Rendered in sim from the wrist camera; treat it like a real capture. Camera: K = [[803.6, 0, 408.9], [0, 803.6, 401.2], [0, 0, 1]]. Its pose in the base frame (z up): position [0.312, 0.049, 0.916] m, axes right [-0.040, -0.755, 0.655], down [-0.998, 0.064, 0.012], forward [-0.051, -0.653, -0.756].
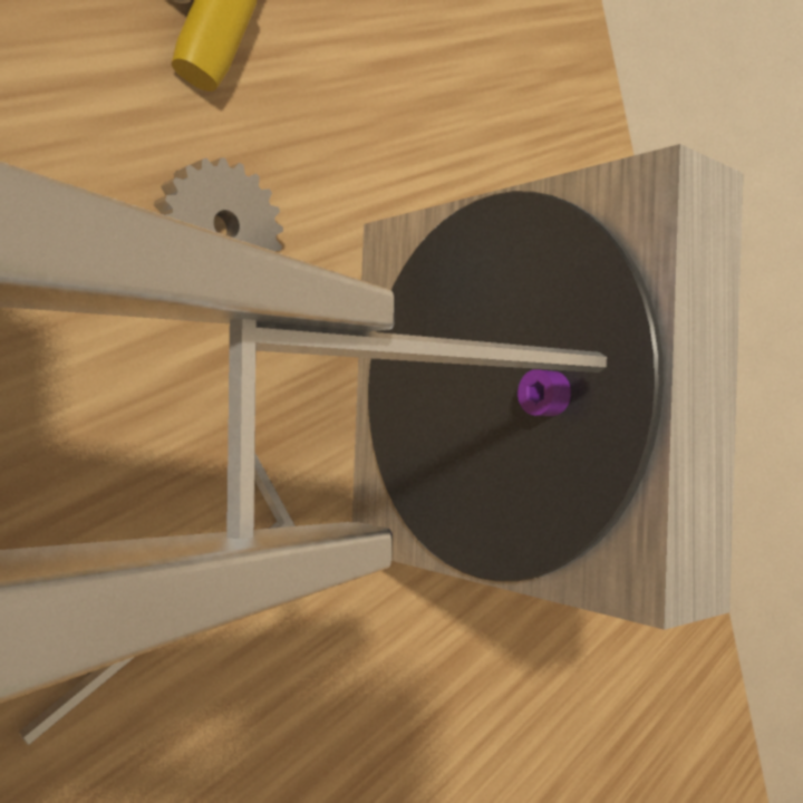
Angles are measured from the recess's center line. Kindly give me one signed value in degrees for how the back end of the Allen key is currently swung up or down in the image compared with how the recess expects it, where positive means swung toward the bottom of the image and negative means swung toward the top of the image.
+2°

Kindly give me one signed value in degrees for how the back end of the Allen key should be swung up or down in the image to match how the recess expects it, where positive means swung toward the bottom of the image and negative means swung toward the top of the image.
-2°

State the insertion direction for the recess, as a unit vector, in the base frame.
[-0.10, -0.99, 0.00]

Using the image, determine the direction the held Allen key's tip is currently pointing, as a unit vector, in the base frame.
[-0.08, -1.00, 0.03]

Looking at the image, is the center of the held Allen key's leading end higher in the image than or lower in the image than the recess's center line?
higher

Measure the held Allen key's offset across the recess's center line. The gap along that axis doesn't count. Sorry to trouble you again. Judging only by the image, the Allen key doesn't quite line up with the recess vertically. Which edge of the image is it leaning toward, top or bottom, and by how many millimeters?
Top, 7.5 mm

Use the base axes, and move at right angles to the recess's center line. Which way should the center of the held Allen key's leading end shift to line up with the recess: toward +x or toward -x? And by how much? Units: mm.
-x, 5.9 mm

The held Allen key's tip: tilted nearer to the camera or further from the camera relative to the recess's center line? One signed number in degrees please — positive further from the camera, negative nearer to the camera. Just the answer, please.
-1

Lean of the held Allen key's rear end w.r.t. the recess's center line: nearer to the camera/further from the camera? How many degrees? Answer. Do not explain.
further, 1 degree

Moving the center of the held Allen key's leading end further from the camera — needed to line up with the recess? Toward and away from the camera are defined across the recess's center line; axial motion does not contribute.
yes

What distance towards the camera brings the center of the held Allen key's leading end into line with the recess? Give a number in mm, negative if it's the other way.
-17.6
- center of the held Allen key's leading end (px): [599, 362]
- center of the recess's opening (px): [535, 392]
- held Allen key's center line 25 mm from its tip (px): [513, 355]
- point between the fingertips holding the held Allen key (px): [373, 427]
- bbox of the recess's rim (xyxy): [527, 381, 543, 402]
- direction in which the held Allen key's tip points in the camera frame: [0.77, 0.02, 0.63]
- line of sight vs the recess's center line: 40 degrees
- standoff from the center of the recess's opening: 2.1 mm
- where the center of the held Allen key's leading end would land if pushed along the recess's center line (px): [606, 363]
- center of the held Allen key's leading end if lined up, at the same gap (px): [529, 391]
